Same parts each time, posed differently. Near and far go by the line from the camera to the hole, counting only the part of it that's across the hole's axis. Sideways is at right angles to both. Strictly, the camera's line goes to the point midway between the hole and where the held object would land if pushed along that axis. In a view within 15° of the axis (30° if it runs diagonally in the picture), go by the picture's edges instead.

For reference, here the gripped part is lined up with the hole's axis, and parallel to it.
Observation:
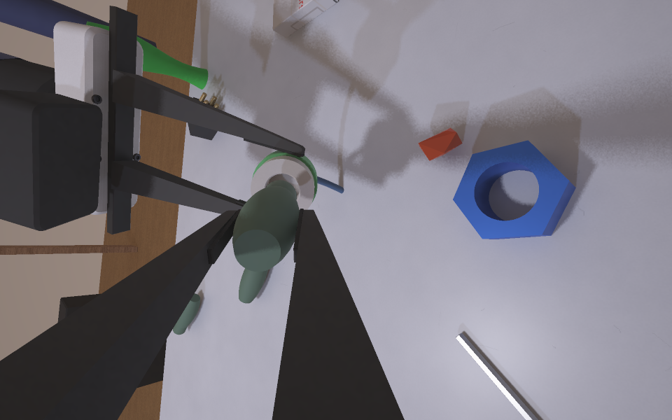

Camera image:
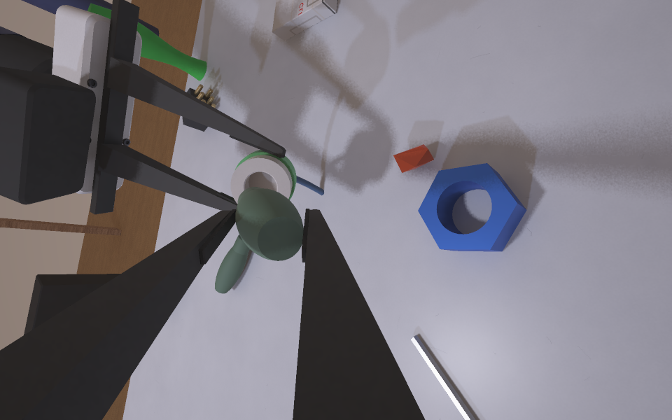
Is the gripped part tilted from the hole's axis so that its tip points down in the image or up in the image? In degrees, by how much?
Down, 5°
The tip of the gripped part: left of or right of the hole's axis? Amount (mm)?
Right, 1 mm
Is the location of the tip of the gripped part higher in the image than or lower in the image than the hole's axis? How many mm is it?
Lower, 2 mm
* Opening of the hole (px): [260, 187]
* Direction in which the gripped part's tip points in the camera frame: [-0.36, -0.19, 0.91]
